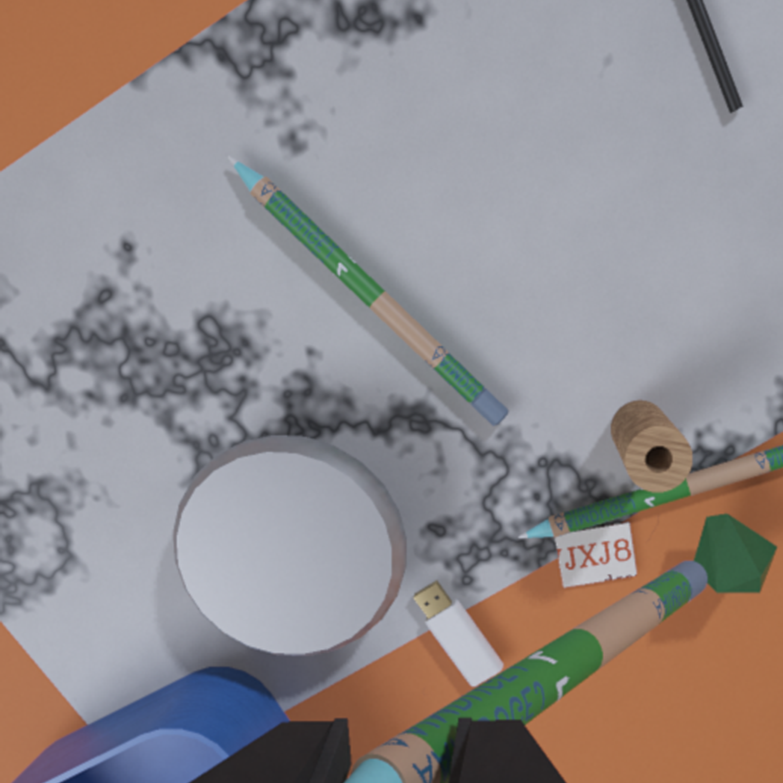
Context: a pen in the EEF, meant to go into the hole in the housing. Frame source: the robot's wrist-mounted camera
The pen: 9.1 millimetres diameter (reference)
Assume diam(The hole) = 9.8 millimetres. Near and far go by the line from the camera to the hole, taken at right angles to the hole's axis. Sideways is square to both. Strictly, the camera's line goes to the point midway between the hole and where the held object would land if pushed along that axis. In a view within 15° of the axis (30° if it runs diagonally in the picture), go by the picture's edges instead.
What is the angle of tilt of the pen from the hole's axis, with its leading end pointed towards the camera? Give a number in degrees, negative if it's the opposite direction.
-21

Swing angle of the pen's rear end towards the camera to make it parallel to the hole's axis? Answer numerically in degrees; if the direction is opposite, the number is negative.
-21

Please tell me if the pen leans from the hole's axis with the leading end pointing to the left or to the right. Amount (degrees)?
20° right

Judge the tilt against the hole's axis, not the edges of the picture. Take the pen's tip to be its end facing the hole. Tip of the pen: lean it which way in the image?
Left

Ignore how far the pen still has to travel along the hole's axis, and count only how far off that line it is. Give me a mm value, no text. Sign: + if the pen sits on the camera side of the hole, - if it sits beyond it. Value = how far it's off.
-8.0

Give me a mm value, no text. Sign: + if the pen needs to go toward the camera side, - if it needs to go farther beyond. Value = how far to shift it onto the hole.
8.0

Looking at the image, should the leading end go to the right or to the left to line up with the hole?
right

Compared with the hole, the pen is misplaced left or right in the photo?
Left
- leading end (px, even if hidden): [691, 577]
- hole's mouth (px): [658, 459]
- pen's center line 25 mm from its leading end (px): [658, 599]
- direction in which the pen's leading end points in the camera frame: [0.46, -0.13, 0.88]
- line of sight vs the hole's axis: 15°
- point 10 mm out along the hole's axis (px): [663, 466]
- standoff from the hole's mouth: 84.7 mm
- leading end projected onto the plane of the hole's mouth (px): [647, 490]
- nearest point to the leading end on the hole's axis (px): [707, 535]
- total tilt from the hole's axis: 29°
